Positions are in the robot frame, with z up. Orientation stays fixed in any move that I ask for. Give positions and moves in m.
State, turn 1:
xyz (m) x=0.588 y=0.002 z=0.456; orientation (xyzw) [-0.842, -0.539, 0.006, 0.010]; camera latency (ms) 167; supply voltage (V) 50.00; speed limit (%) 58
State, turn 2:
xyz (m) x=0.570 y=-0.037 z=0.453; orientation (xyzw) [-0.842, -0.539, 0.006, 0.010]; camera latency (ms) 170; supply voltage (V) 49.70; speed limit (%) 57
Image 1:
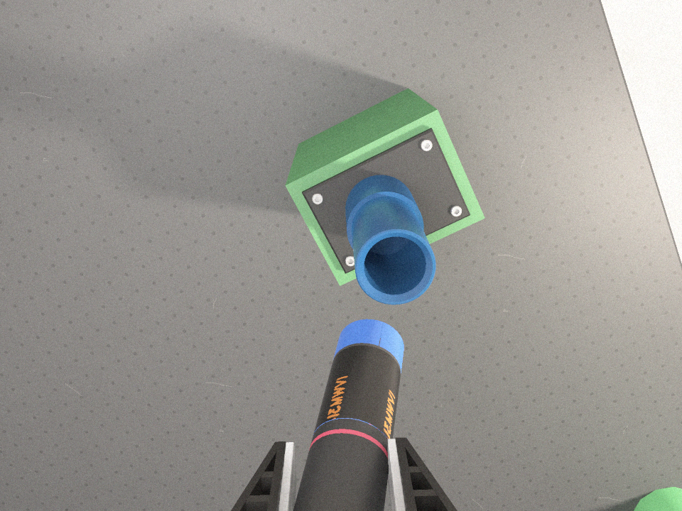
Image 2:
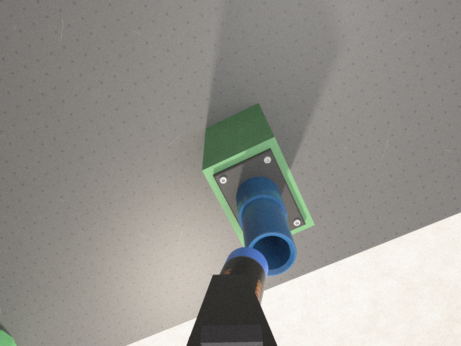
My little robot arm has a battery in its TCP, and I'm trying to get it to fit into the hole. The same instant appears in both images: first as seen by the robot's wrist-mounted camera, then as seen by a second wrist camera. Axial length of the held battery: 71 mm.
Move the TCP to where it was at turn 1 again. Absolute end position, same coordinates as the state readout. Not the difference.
x=0.588 y=0.002 z=0.456
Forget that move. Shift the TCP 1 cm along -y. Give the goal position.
x=0.570 y=-0.047 z=0.453
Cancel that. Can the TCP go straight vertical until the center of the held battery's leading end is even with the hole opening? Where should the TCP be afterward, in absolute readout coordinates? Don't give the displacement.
x=0.570 y=-0.037 z=0.426
